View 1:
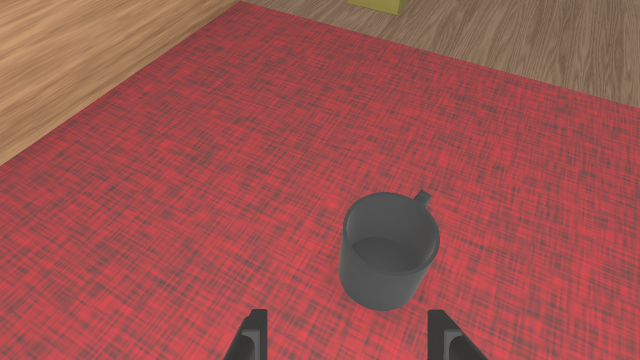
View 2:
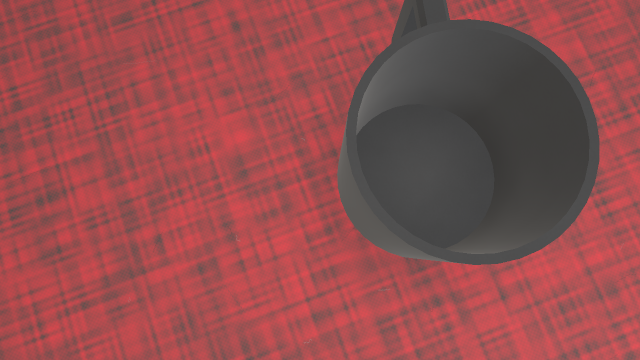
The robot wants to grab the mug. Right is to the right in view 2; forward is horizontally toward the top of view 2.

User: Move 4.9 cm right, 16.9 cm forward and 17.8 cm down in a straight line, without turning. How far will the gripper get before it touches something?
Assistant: All the way
